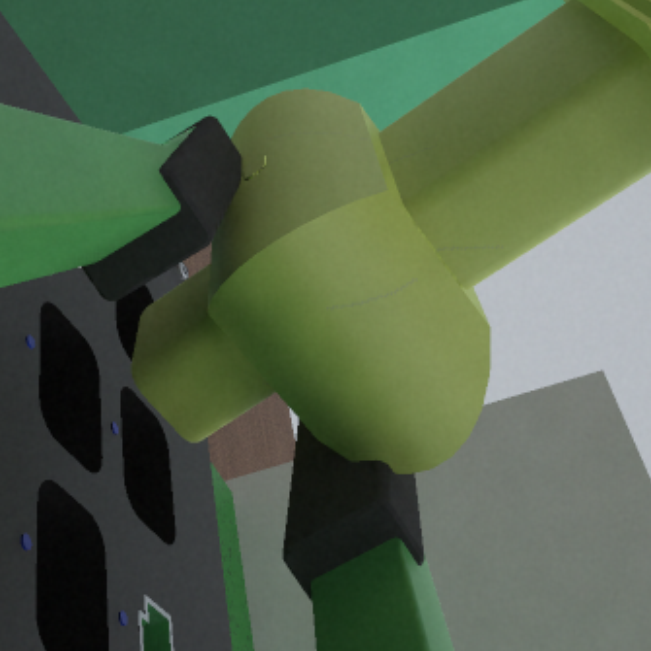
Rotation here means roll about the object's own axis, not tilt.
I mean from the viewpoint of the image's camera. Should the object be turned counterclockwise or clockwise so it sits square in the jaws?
clockwise

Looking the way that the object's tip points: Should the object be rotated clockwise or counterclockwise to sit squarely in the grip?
clockwise
